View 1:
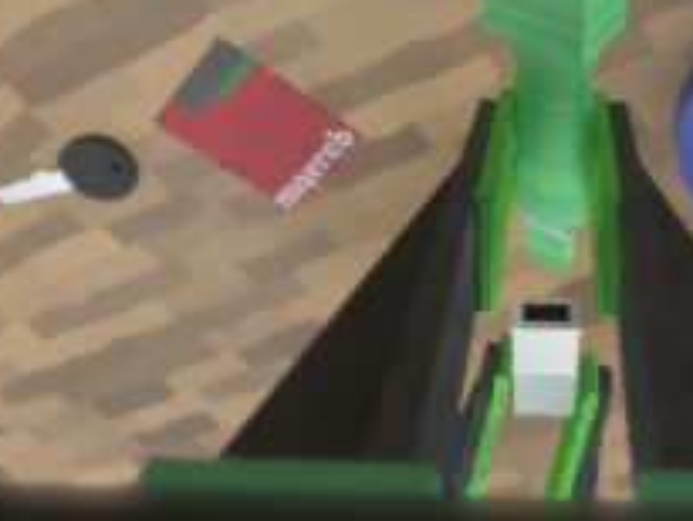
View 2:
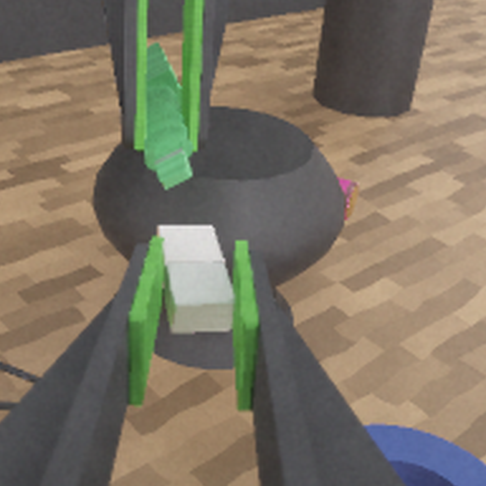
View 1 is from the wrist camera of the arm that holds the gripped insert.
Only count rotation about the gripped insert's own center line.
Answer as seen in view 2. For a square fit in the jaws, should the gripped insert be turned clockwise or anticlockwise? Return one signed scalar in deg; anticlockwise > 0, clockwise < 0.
-31

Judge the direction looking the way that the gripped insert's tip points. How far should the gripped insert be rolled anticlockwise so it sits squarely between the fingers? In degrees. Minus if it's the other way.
31
